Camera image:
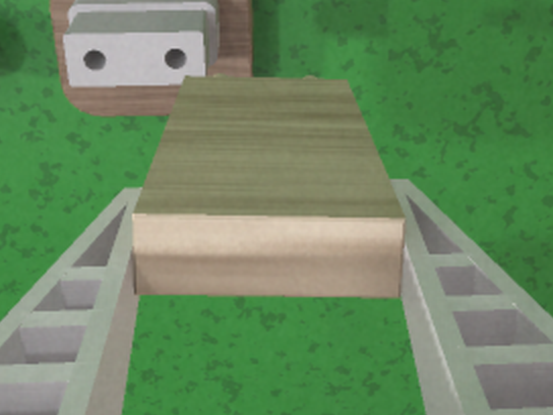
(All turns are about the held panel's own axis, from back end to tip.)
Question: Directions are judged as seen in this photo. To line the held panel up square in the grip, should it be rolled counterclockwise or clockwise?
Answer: counterclockwise

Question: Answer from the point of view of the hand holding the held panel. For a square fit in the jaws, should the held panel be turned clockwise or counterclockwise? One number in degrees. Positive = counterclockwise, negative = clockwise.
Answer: +3
